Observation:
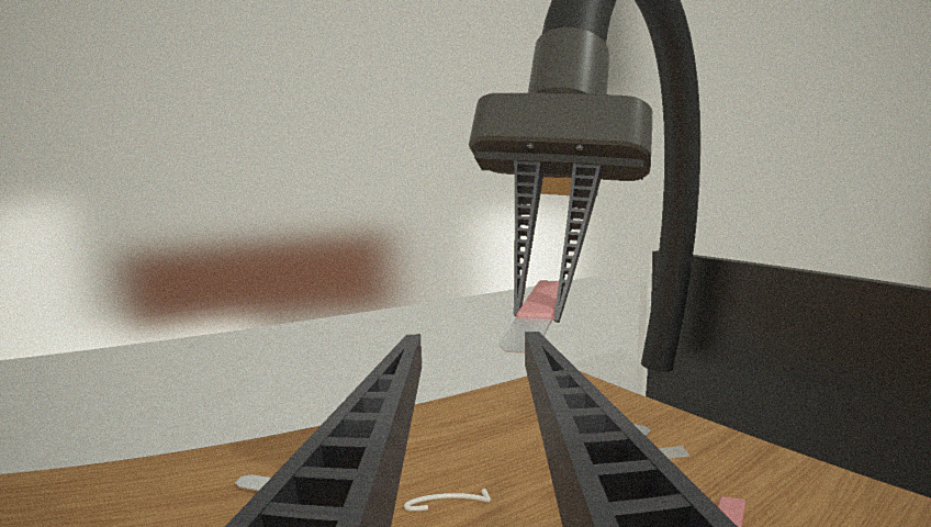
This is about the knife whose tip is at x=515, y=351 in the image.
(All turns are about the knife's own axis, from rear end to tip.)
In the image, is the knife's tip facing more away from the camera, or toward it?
Toward
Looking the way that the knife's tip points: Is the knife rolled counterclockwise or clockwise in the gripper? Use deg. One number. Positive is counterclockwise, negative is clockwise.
-4.0
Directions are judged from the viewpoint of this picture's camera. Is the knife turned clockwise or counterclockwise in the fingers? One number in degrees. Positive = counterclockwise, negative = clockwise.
4.0
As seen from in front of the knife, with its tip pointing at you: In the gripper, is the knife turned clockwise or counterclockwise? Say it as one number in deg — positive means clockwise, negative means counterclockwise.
-4.0
